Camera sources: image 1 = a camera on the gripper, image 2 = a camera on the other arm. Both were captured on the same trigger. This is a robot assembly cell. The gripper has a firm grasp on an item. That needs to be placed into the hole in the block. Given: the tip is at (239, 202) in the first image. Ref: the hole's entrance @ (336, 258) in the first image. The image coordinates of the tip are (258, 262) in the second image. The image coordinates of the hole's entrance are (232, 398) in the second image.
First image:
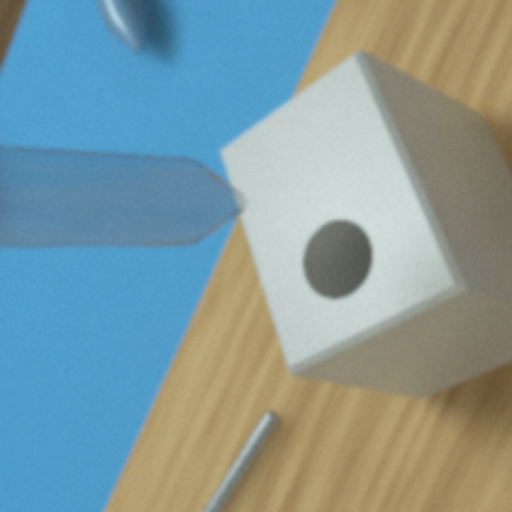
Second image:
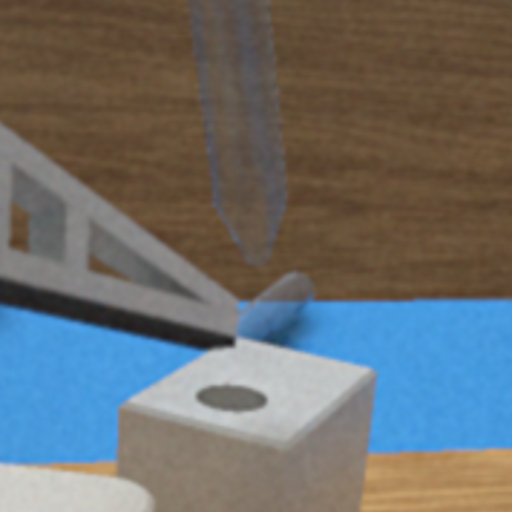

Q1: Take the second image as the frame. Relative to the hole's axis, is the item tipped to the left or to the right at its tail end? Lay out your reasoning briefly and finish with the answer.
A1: Tip at (258, 262)
30 mm back along its center line: (241, 120)
If it were straight, that would be at (268, 117)
The difference has a component of 26.3 px to the left
At about 4.97 px/mm, that's 26.3 / 4.97 = 5.3 mm
Its tail end leans asin(5.3 / 30) = 10° that way, so its tip points to the right
Answer: Left

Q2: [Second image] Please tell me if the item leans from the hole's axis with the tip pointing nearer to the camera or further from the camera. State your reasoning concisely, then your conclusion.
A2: If it were straight, the item would be seen about 75° from end-on
It's seen about 69° from end-on
Its tail end leans 75 - 69 = 6° nearer to the camera, so its tip points further from the camera
Answer: Further

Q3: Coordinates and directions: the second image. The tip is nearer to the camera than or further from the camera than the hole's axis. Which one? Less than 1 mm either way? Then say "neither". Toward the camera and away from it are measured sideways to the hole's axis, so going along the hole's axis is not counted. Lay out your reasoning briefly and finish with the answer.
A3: The second image: tip at (258, 262), hole at (232, 398)
The first image: tip at (239, 202), hole at (336, 258)
Let g be the gap along the axis, d the offset away from the second image's camera, and s the offset to the right in the second image
s ≈ 3.7 mm
In the second image it looks 29.4 mm out along the axis: 0.93 g + 0.37 d = 29.4
In the first image it looks 19.0 mm out along the axis: 0.59 g + 0.74 d - 0.32 s = 19.0
Solving: g = 30.4 mm, d = 3.0 mm
Answer: Further

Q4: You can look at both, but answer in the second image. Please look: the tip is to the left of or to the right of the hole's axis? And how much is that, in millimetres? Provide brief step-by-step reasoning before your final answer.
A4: Tip at (258, 262), hole at (232, 398)
Gap along the axis ≈ 30.5 mm
Pushed straight in, it lands at (248, 394)
Its miss has a component of 16.4 px to the right
Scale that way ≈ 4.43 px/mm
Offset = 16.4 / 4.43 = 3.7 mm
Answer: Right, 3.7 mm
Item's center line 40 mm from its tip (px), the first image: (64, 198)
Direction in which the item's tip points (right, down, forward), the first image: [0.82, 0.04, 0.57]
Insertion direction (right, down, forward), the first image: [0.79, 0.24, 0.57]
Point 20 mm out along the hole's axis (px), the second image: (237, 312)
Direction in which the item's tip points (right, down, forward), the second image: [0.07, 0.83, 0.56]
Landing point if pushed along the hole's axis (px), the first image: (339, 236)
